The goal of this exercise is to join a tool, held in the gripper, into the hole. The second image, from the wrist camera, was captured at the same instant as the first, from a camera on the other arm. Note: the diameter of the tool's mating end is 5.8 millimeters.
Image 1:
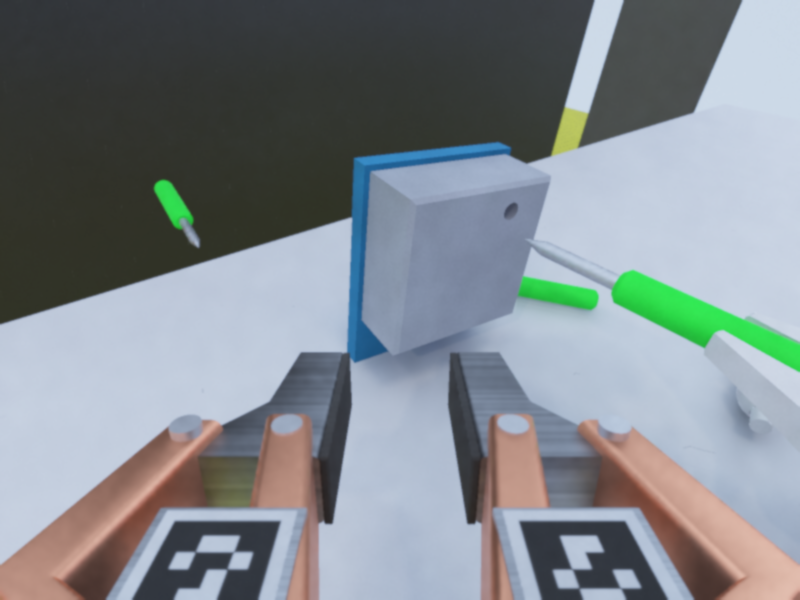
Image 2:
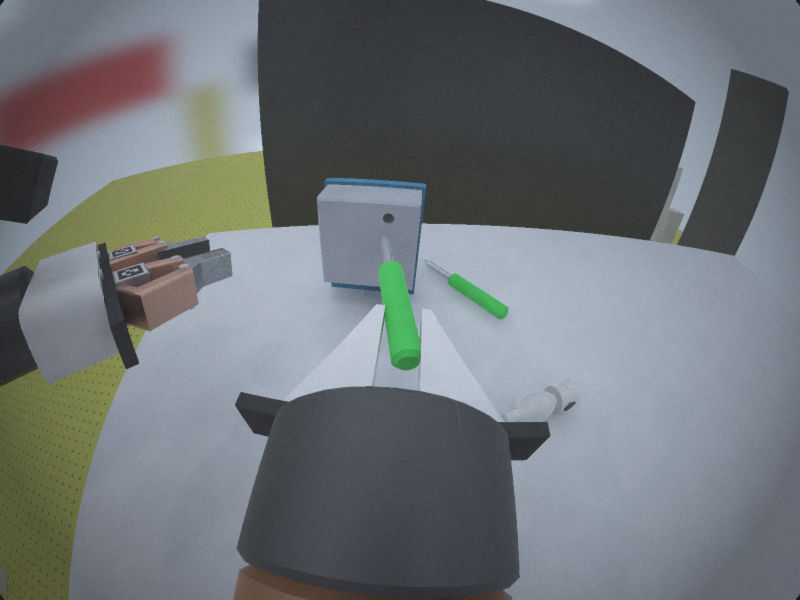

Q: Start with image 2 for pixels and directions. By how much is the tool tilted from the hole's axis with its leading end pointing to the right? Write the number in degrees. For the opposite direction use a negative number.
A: -12
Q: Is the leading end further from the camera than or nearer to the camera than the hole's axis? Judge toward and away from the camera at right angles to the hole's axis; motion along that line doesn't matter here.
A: further
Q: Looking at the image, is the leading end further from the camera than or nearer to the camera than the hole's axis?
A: further
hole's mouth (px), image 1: [511, 211]
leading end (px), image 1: [525, 239]
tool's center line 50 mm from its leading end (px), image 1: [654, 300]
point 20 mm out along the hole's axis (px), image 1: [548, 233]
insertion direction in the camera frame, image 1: [-0.53, -0.53, 0.66]
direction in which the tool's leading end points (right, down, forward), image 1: [-0.69, -0.47, 0.55]
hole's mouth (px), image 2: [388, 218]
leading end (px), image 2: [383, 235]
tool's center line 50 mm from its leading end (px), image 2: [392, 283]
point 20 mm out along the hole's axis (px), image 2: [385, 232]
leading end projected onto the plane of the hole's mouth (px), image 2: [385, 227]
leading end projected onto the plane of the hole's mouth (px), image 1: [504, 226]
